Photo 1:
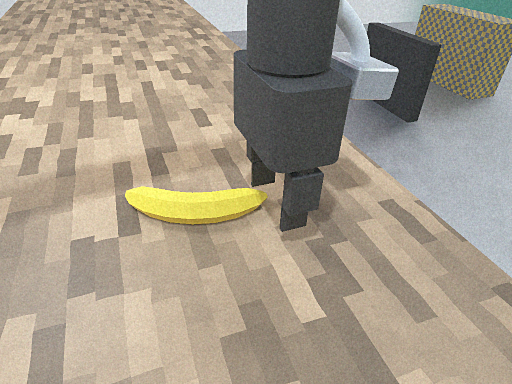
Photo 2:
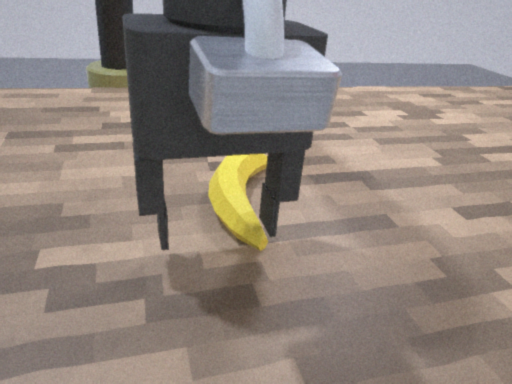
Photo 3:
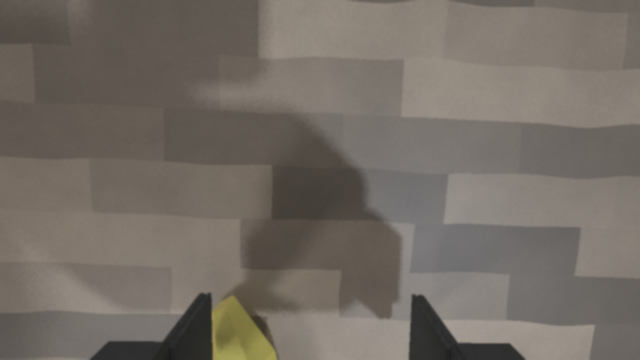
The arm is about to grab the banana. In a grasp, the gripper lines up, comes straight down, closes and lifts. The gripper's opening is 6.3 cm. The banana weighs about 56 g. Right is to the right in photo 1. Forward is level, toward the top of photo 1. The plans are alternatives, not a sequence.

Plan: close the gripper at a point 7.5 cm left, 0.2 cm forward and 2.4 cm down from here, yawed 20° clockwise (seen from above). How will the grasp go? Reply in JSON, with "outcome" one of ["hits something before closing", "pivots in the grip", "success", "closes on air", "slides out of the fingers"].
{"outcome": "hits something before closing"}

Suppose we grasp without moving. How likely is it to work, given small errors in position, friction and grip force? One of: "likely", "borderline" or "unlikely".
unlikely

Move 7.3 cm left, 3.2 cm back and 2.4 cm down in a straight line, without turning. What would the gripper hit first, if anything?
The banana

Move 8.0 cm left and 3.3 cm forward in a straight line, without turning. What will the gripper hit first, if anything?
The banana
